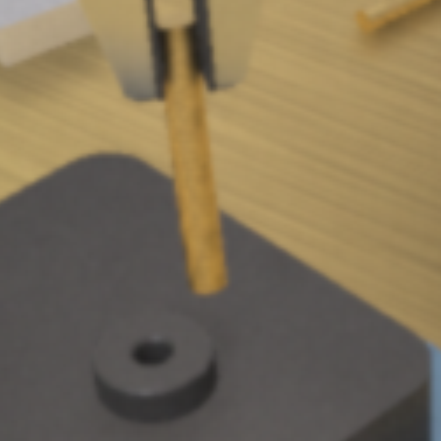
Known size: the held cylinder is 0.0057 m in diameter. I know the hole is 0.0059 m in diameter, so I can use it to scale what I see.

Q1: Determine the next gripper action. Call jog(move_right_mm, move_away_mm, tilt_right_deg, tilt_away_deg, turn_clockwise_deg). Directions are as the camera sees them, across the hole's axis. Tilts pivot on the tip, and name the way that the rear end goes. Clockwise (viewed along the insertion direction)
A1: jog(-9.4, 3.7, 0, -12, 0)
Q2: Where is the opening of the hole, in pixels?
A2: (152, 350)
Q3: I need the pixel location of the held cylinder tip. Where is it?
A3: (207, 284)
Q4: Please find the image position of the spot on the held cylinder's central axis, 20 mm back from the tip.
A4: (191, 157)
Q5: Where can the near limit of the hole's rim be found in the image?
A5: (154, 363)
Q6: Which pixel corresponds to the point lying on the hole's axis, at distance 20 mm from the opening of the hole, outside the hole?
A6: (137, 247)
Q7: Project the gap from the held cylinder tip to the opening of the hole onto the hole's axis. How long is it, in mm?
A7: 14.6 mm
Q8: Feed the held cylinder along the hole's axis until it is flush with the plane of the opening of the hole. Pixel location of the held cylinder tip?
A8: (216, 358)
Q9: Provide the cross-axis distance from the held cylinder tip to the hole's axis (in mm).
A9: 10.1
